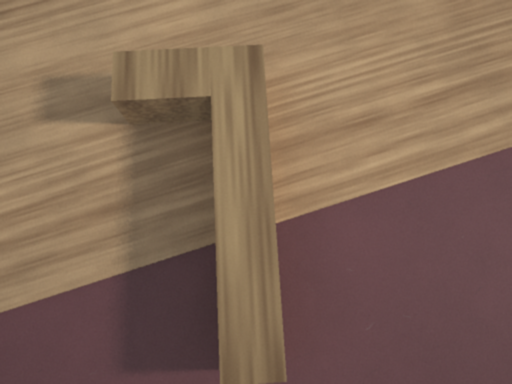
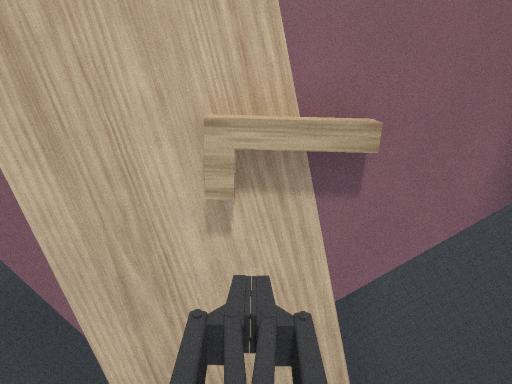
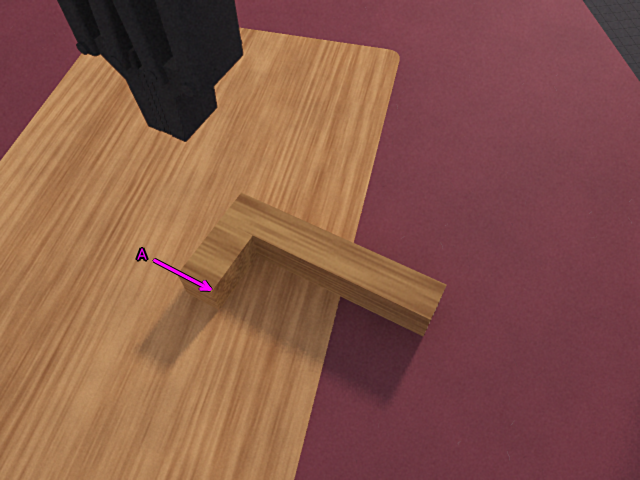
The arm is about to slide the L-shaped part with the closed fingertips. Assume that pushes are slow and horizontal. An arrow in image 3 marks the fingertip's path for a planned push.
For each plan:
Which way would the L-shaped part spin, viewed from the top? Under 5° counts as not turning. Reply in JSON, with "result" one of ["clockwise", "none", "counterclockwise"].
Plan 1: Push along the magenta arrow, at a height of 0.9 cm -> {"result": "counterclockwise"}
